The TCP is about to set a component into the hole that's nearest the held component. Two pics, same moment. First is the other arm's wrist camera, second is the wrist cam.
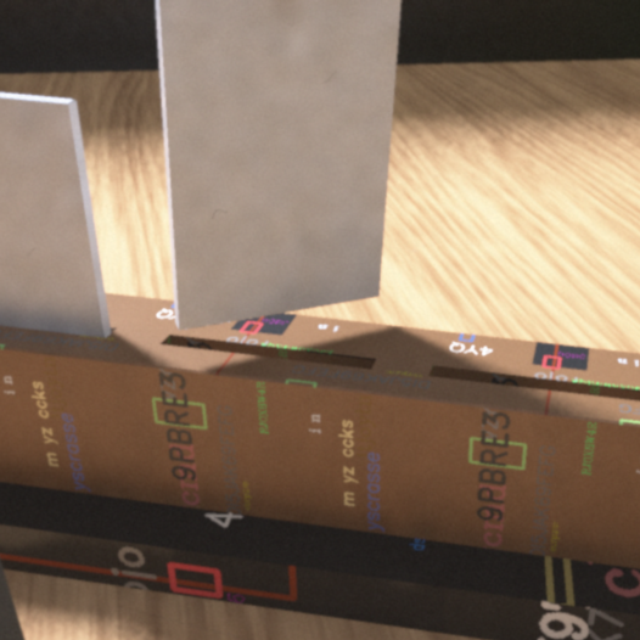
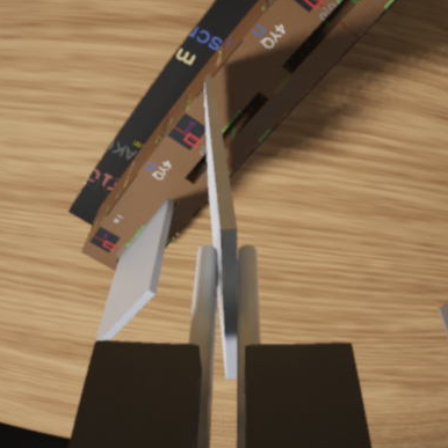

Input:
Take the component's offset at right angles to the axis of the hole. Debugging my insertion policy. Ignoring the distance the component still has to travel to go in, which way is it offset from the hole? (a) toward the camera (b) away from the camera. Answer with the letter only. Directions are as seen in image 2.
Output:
a
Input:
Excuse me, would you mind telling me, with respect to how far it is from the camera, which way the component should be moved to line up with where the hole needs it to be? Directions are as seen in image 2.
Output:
Farther from the camera
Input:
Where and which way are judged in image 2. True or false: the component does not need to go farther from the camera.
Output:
False
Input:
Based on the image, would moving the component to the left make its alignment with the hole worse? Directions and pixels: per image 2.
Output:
Yes
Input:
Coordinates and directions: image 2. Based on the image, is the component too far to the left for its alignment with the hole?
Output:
Yes
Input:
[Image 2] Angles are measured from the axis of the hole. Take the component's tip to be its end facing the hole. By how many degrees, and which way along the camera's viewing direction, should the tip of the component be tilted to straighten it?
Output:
2° toward the camera
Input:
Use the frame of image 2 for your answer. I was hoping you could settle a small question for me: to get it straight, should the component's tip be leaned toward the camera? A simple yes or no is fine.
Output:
Yes
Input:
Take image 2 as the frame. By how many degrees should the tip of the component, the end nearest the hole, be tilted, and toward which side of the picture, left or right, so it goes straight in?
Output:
6° to the right
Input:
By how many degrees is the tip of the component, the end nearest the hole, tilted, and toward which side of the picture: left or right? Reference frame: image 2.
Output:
6° to the left
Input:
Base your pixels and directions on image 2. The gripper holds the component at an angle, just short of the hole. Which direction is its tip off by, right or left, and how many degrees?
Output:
Left, 6 degrees
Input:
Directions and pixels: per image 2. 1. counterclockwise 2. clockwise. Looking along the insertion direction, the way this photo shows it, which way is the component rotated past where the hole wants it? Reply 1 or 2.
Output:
1
